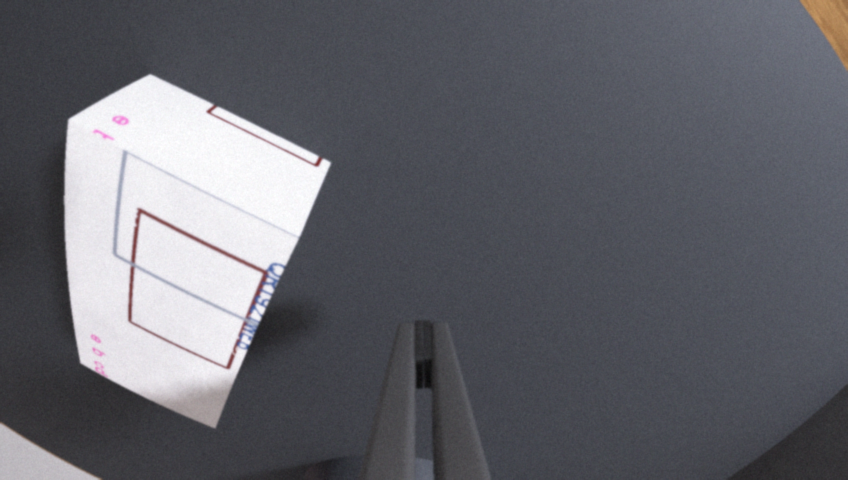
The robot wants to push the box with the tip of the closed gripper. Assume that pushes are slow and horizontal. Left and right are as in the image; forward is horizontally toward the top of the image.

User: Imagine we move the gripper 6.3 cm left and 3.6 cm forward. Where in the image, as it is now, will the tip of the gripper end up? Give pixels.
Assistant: (198, 242)

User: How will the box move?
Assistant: It slides, and turns counterclockwise by about 20° (seen from above).

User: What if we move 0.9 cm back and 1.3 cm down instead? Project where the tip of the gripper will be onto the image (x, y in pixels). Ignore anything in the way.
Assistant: (422, 325)

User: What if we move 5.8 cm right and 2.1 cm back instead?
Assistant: (580, 366)

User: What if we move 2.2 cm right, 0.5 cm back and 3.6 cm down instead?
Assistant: (479, 273)

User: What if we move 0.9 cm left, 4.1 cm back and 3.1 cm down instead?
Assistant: (401, 345)

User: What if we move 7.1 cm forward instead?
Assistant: (424, 109)

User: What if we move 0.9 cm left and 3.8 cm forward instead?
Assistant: (385, 236)
